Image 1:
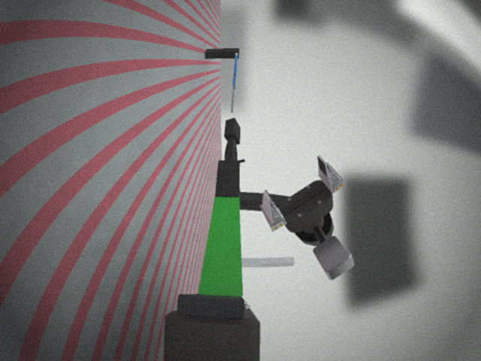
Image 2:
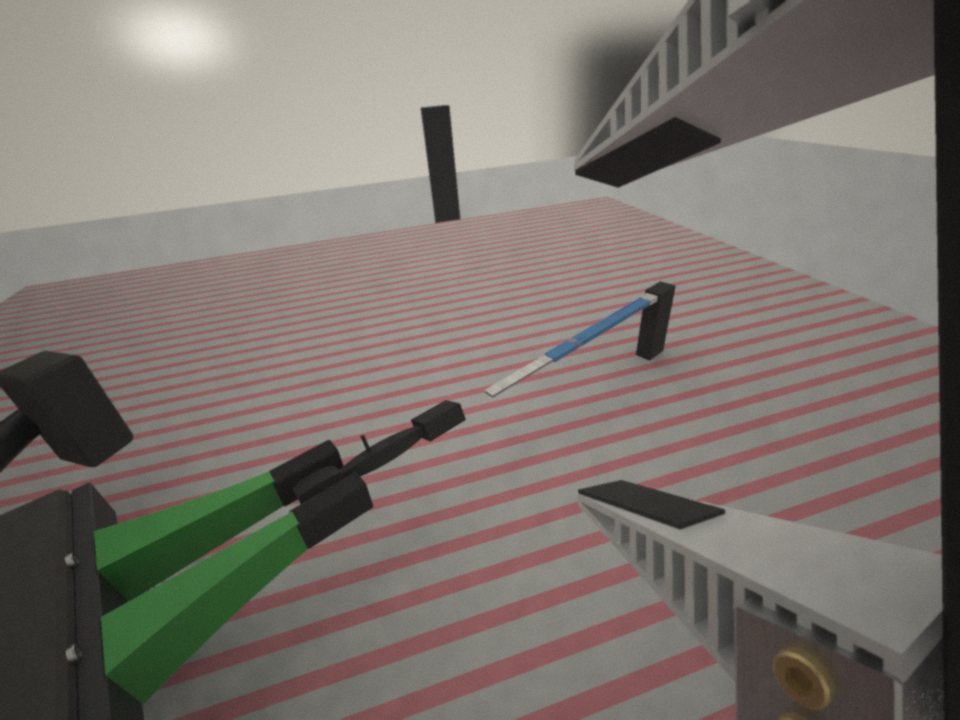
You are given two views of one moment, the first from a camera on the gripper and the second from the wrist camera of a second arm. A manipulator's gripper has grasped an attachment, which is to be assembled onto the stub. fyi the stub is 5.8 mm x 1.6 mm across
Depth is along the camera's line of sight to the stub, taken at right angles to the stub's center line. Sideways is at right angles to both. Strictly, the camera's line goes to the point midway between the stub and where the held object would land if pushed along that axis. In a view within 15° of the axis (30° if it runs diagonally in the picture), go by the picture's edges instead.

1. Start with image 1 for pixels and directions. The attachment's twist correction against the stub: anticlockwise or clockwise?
The twist correction is clockwise.
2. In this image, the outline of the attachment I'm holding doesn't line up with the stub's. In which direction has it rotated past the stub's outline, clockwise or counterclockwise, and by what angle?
Counterclockwise, 23°.
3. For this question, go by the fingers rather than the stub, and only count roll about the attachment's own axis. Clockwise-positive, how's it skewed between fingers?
-23°
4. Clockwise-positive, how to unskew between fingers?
+23°
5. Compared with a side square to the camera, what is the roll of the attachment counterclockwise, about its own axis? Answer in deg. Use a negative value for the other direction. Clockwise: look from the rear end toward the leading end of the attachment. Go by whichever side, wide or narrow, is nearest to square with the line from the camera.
26
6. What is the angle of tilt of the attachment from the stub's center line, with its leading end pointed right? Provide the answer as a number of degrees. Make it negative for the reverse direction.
0
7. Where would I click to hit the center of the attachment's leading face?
x=233, y=124
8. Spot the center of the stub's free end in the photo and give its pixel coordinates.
x=231, y=110
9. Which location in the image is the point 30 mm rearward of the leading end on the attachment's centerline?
x=231, y=150
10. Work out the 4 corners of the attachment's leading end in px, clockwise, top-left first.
x=225, y=120, x=234, y=117, x=240, y=127, x=231, y=130
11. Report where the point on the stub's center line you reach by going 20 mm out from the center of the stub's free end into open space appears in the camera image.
x=230, y=124
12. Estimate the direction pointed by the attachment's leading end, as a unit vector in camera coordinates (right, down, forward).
[0.02, -0.84, 0.54]
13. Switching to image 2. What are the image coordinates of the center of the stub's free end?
x=488, y=394
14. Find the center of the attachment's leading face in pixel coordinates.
x=455, y=409
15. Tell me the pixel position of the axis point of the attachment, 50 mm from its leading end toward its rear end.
x=354, y=468
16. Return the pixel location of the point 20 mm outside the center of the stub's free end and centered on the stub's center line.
x=455, y=413
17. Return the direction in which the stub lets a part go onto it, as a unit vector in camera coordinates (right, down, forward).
[0.76, -0.40, 0.51]
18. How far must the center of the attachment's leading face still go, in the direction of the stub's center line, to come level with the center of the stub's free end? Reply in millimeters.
19.4 mm
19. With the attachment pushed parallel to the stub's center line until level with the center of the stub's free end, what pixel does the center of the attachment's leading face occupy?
x=488, y=390
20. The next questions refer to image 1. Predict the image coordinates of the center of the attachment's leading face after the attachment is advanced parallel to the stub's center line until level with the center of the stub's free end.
x=234, y=110
